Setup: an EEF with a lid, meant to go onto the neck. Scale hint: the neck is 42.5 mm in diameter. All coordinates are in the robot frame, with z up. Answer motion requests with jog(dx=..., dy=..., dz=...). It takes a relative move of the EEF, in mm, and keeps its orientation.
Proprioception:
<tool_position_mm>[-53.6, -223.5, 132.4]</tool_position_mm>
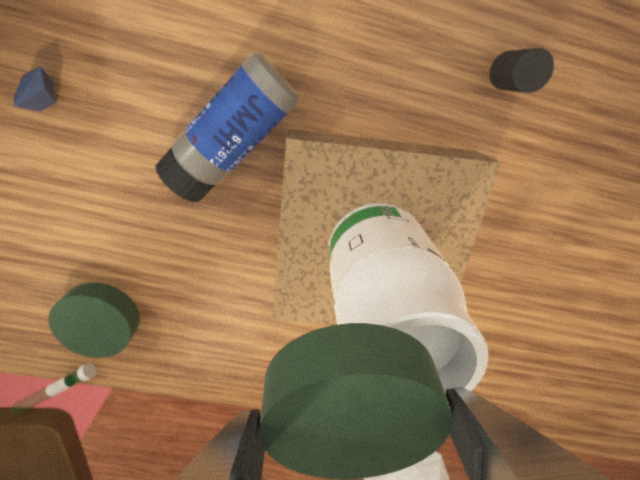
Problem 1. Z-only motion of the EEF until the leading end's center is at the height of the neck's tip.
jog(dx=0.0, dy=0.0, dz=-9.2)

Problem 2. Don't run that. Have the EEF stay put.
jog(dx=0.0, dy=0.0, dz=0.0)
